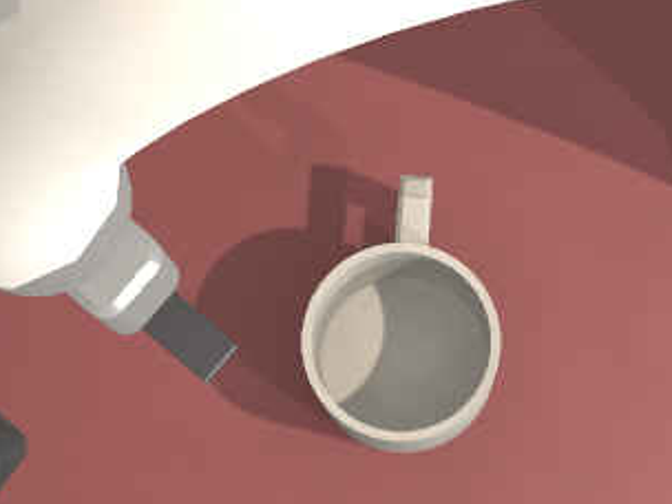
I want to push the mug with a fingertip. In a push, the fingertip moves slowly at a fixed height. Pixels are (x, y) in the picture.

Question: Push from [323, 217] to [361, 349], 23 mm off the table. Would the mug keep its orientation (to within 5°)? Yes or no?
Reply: No
